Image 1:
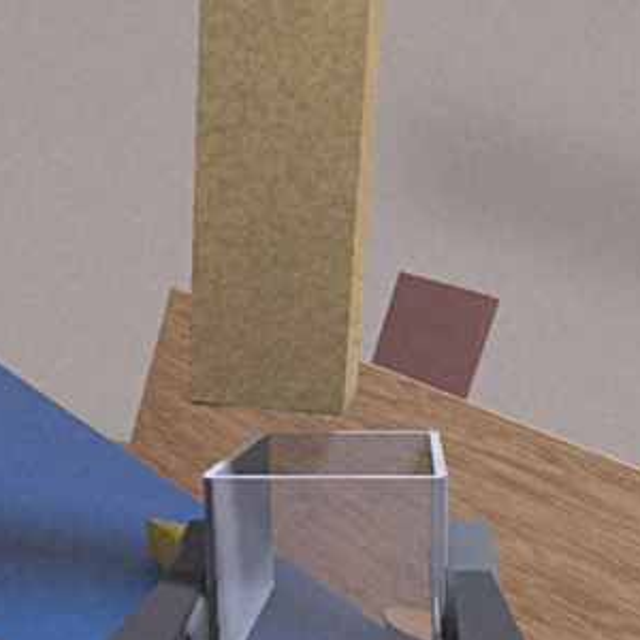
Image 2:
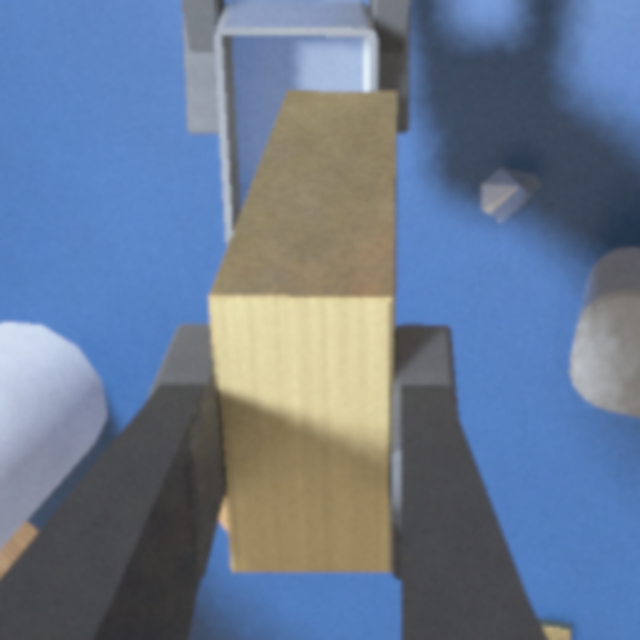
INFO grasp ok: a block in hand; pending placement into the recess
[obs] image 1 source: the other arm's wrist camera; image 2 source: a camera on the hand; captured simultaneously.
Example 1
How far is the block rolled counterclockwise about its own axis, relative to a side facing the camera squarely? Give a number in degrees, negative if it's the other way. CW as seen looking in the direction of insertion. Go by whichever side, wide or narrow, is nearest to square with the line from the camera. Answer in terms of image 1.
-7
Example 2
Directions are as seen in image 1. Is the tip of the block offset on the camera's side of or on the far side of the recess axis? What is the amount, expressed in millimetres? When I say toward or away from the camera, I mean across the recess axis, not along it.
5.2 mm to the far side
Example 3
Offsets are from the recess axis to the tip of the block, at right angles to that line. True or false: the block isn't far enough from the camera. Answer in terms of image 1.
False
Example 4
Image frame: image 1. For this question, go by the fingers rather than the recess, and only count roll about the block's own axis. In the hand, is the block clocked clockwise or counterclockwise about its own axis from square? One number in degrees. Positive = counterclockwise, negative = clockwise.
0
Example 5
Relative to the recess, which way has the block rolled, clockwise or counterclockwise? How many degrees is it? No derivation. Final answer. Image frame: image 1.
1° counterclockwise
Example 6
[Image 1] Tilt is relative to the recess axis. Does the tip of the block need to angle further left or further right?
Further right
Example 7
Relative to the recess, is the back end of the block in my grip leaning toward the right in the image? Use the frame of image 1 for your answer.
Yes
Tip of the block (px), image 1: (283, 398)
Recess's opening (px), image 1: (338, 450)
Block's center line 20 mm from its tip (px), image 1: (291, 247)
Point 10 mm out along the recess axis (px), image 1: (337, 375)
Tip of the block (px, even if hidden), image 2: (344, 188)
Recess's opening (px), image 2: (299, 152)
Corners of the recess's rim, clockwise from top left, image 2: (221, 34), (369, 35), (368, 258), (233, 260)
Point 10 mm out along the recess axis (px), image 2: (298, 170)
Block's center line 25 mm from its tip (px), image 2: (336, 241)
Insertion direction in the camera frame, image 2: [-0.09, -0.45, 0.89]
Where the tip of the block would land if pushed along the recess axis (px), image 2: (343, 175)
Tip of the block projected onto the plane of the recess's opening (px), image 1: (284, 446)
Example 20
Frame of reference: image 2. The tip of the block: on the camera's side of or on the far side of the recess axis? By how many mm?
4.5 mm to the far side
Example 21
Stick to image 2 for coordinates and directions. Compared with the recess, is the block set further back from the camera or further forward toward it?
Further back
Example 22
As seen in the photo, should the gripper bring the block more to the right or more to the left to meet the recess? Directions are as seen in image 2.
It should bring it more to the left.
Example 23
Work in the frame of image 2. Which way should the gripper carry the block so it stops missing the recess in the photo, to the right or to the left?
It should carry it to the left.
